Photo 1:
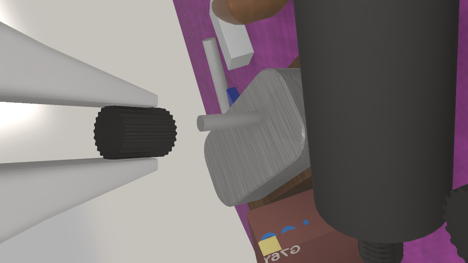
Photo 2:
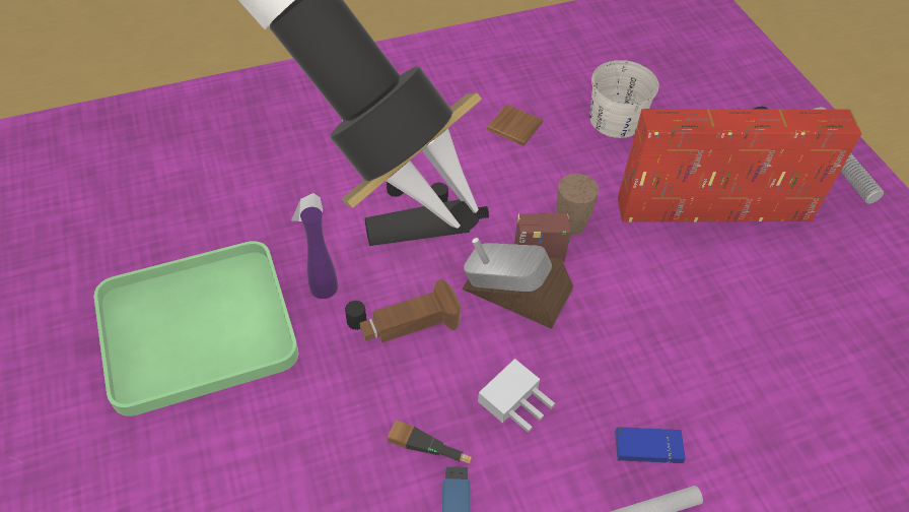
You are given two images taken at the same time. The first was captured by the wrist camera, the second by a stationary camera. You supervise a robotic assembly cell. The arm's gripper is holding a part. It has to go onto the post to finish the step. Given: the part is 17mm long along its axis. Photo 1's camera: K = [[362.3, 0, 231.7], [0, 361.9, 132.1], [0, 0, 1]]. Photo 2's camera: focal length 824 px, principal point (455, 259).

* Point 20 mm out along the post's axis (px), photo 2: (464, 219)
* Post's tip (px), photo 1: (200, 123)
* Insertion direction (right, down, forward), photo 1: [0.84, -0.10, 0.54]
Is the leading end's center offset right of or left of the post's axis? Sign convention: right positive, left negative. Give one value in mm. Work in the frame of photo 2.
+1.7
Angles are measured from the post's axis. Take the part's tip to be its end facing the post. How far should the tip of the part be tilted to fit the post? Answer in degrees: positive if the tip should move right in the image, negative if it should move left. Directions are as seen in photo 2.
-10°
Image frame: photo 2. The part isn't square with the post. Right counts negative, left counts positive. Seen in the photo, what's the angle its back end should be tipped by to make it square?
-10°
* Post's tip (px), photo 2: (475, 240)
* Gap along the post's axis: 13.1 mm
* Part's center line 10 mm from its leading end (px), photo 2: (462, 215)
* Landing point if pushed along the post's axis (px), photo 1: (199, 128)
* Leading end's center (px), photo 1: (160, 132)
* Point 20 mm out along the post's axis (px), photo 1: (138, 129)
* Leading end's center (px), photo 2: (470, 226)
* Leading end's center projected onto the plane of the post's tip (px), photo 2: (477, 239)
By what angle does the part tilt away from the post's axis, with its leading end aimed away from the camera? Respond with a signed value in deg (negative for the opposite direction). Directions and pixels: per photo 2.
-17
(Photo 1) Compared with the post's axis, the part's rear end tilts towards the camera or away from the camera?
Towards
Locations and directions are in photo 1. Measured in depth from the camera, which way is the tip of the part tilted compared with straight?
Away from the camera
